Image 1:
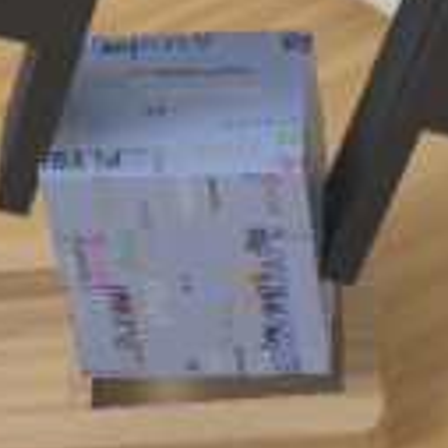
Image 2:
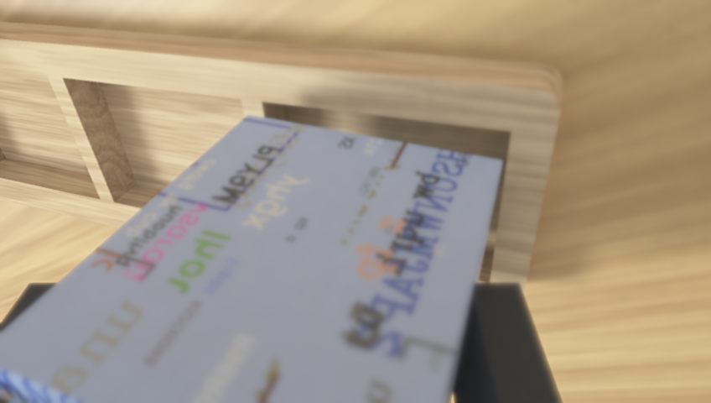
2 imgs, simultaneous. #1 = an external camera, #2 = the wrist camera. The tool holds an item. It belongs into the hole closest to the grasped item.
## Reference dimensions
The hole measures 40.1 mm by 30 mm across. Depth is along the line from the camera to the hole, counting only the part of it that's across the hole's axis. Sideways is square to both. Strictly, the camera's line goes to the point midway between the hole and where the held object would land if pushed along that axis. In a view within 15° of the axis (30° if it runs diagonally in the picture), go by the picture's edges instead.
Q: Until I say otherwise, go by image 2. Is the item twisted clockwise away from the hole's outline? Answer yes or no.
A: Yes
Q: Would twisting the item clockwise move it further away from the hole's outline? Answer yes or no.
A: Yes
